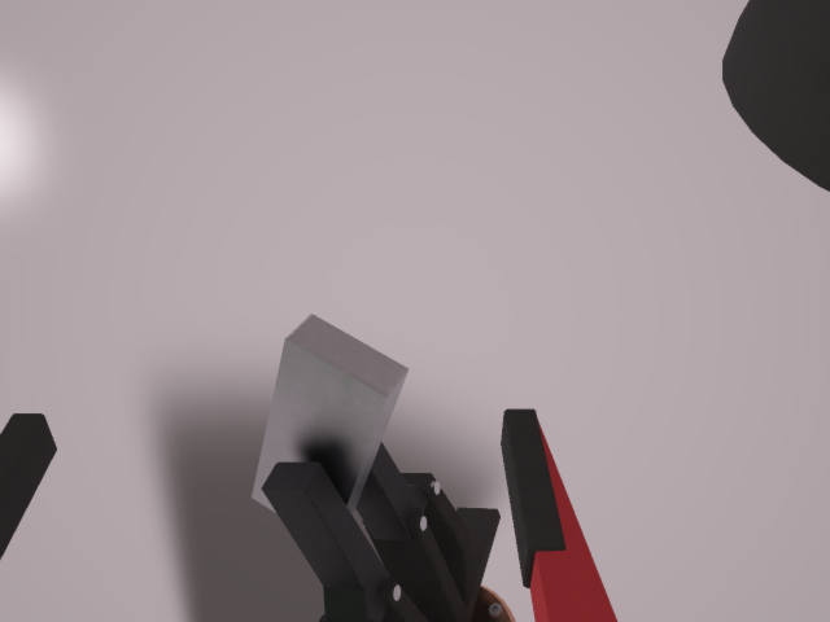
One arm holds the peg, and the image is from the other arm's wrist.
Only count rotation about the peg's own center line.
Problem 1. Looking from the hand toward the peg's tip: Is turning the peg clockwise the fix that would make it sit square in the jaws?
yes
